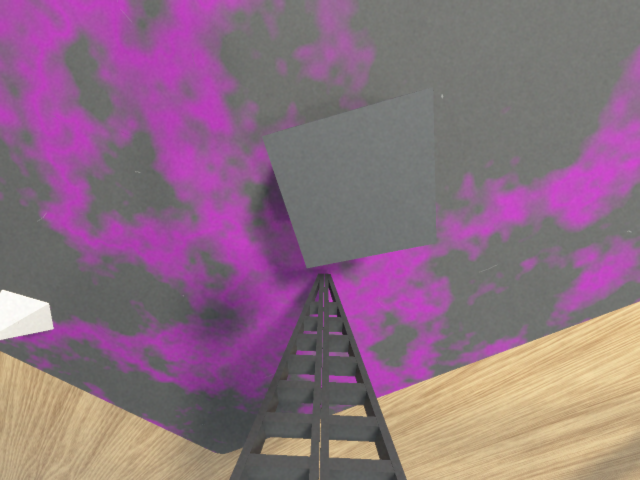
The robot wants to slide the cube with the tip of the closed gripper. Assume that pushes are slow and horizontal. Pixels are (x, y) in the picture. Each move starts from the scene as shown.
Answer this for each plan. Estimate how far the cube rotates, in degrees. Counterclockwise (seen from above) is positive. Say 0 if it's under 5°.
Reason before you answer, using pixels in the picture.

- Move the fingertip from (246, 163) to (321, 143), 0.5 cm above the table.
Center of mass: (351, 177)
Looking along the push, its line passes 1.3 cm left of the center of mass.
Pushing on the left turns it clockwise.
Answer: -28

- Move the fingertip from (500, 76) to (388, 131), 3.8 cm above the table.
Center of mass: (351, 177)
Looking along the push, its line passes 1.2 cm right of the center of mass.
Pushing on the right turns it counterclockwise.
Answer: 14

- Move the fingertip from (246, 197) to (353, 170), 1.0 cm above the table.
Center of mass: (351, 177)
The line of the push goes through the center of mass.
That leaves almost no lever to turn it.
Answer: 0
